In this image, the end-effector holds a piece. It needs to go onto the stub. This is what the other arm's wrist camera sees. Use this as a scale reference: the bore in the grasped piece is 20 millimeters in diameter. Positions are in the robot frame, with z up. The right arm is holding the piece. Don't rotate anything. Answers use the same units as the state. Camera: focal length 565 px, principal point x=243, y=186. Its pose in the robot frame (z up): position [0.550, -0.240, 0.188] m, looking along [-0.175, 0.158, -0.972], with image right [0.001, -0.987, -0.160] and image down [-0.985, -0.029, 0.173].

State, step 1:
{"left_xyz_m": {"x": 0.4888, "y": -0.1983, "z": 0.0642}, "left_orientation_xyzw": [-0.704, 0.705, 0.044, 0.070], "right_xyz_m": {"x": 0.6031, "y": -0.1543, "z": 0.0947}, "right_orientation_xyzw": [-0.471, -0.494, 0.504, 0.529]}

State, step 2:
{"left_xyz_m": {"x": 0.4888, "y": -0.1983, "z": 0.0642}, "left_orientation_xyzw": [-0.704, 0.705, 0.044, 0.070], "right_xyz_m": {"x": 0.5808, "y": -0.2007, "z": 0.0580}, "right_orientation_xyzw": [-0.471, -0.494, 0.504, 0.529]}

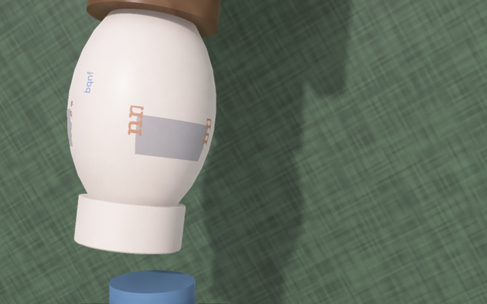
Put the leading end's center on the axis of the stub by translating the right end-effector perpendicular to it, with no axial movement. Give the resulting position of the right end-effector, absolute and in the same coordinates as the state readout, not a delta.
{"x": 0.5807, "y": -0.2061, "z": 0.0567}
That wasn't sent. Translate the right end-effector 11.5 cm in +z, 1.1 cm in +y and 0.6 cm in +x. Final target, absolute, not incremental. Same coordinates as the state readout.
{"x": 0.5868, "y": -0.1897, "z": 0.1730}
